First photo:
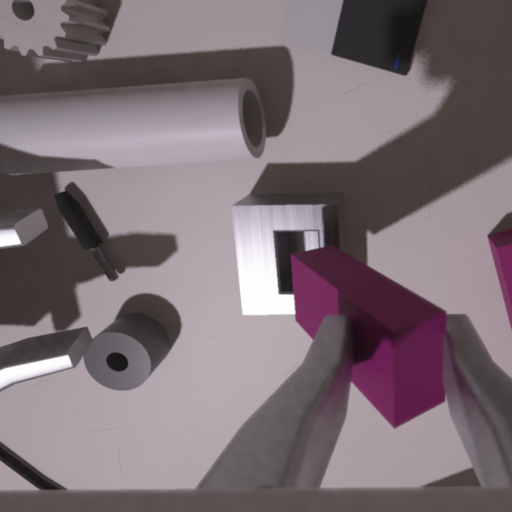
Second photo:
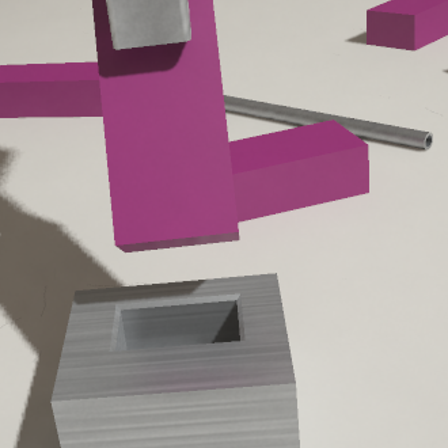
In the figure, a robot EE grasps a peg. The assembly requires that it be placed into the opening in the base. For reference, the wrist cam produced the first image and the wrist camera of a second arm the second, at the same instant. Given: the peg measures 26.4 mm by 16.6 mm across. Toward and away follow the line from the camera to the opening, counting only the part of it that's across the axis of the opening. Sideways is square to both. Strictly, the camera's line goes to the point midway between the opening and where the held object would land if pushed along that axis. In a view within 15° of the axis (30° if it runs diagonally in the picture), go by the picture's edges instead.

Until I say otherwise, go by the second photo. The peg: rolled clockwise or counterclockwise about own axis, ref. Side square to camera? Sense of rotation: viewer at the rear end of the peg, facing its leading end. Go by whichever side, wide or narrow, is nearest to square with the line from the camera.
Clockwise
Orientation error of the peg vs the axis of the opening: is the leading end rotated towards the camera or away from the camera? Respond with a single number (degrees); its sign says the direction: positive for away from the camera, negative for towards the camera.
-34
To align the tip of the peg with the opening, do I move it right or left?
Left
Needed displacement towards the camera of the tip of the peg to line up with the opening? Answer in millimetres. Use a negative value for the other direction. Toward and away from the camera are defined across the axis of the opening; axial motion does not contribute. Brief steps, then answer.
The second photo: leading end at [179, 242], opening at [177, 321]
The first photo: leading end at [314, 282], opening at [298, 263]
Let g be the gap along the axis, d the offset away from the second photo's camera, and s the offset to the right in the second photo
s ≈ 2.7 mm
In the second photo it looks 17.0 mm out along the axis: 0.84 g + 0.54 d = 17.0
In the first photo it looks 8.7 mm across the axis (right is positive): 0.82 d + 0.57 s = 8.7
Solving: g = 14.6 mm, d = 8.7 mm
Answer: 8.7
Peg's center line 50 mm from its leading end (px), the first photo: [387, 342]
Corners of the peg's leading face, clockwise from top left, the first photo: [290, 254], [332, 245], [335, 308], [295, 320]
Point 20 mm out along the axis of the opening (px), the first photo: [286, 284]
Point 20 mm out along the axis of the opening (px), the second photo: [166, 241]
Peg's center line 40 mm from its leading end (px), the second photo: [161, 67]
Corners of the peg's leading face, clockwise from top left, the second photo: [114, 245], [238, 231], [239, 240], [125, 252]
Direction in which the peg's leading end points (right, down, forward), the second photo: [0.10, 0.99, -0.13]
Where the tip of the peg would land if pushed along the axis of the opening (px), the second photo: [186, 299]
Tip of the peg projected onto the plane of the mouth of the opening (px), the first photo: [320, 267]
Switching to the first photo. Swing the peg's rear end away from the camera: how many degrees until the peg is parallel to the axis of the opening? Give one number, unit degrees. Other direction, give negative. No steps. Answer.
18
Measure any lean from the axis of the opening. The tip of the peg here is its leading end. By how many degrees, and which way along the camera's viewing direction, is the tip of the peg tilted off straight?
18° away from the camera
